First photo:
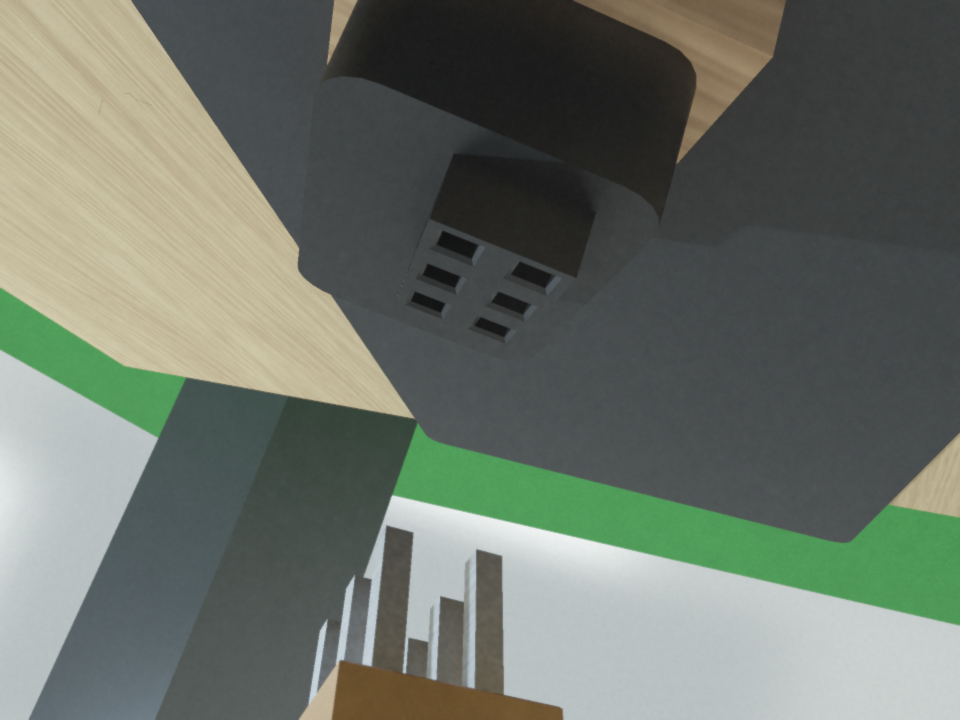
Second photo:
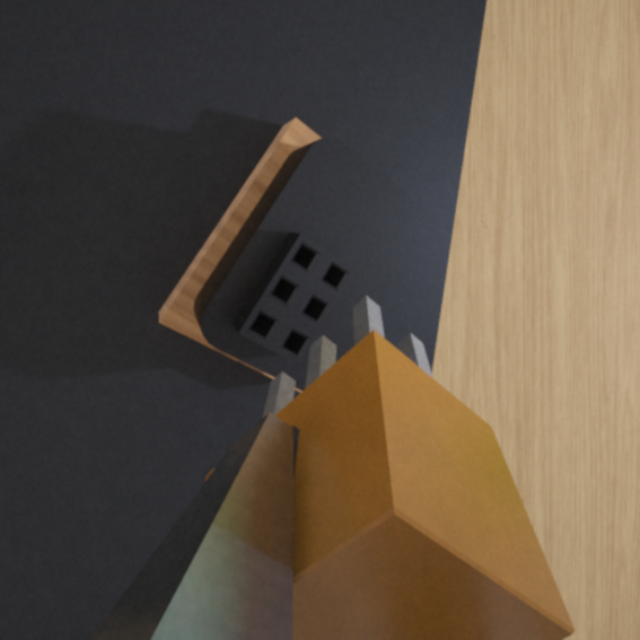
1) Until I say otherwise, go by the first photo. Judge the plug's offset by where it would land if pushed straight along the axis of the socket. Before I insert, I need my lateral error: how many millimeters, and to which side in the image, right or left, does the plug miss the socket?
4.5 mm, right
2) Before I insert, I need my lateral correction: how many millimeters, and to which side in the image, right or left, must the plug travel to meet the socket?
4.5 mm, left
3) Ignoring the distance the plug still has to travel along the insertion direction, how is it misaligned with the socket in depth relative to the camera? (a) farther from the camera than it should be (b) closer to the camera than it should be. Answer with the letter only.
b
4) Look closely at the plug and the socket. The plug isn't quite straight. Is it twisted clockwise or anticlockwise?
clockwise
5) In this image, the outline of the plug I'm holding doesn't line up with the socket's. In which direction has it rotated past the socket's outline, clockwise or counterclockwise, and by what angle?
Clockwise, 6°.
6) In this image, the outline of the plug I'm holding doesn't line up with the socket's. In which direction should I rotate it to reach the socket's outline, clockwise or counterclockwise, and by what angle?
Counterclockwise, 6°.
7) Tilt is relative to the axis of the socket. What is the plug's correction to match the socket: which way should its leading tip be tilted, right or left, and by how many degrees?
Right, 12 degrees
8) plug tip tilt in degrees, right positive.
-12
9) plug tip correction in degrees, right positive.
12
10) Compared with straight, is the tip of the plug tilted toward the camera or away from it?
The tip is tilted 28° away from the camera.
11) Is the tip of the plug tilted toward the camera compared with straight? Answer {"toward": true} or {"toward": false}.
{"toward": false}
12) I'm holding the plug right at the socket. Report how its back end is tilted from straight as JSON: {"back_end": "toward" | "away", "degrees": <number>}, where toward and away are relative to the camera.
{"back_end": "toward", "degrees": 28}
